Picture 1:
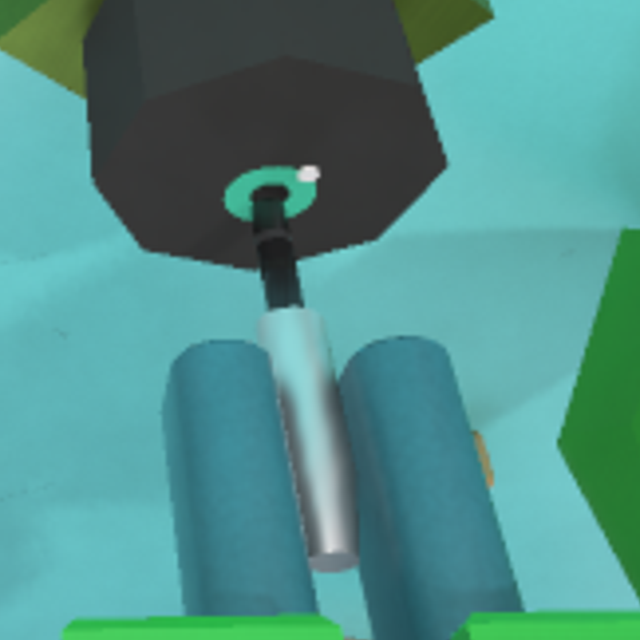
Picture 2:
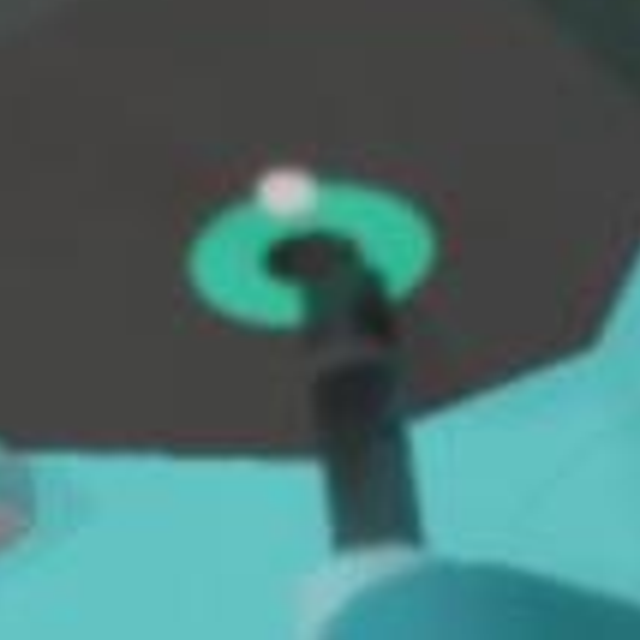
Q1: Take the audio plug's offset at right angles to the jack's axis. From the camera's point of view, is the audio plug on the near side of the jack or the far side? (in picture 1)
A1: The far side.
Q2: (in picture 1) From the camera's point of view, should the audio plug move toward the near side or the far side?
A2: Toward the near side.
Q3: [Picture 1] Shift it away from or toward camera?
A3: Toward
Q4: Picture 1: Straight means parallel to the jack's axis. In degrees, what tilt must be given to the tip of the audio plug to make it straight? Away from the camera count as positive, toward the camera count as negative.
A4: -2°
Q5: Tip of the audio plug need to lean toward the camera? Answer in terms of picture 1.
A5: Yes
